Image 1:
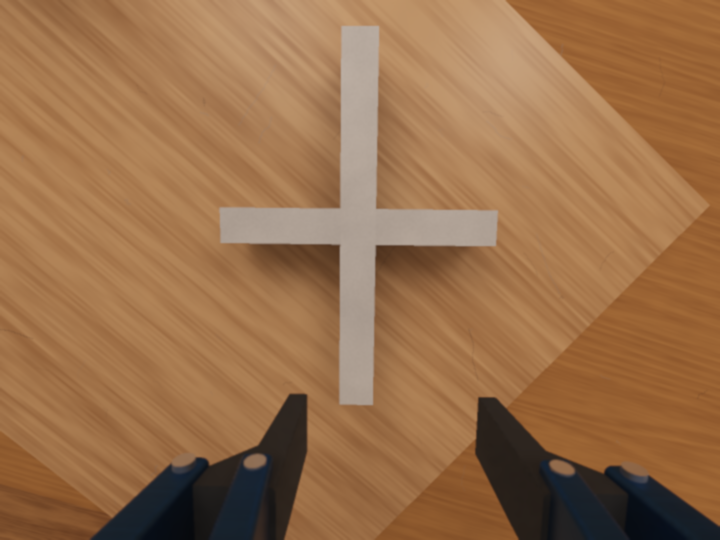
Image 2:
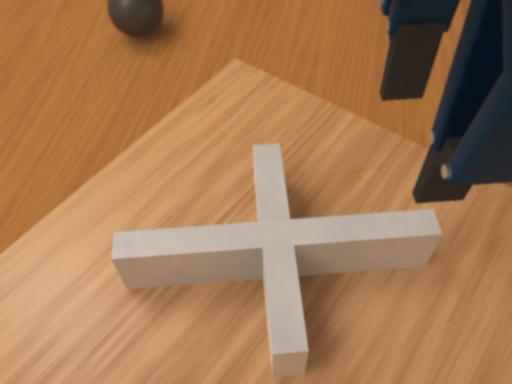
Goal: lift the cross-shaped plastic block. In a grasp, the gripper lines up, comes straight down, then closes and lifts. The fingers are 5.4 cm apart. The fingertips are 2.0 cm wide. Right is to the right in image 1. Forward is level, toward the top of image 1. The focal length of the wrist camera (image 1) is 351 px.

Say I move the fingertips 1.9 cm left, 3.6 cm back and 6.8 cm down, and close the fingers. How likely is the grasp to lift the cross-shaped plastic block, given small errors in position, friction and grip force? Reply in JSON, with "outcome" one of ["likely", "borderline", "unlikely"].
{"outcome": "unlikely"}

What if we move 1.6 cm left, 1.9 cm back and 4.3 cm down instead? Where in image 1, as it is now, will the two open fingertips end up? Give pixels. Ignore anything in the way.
[288, 410] and [408, 412]

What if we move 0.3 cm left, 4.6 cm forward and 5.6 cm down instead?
[318, 263] and [434, 264]

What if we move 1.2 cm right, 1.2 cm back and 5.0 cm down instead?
[350, 389] and [467, 391]

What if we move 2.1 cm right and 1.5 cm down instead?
[372, 400] and [521, 403]
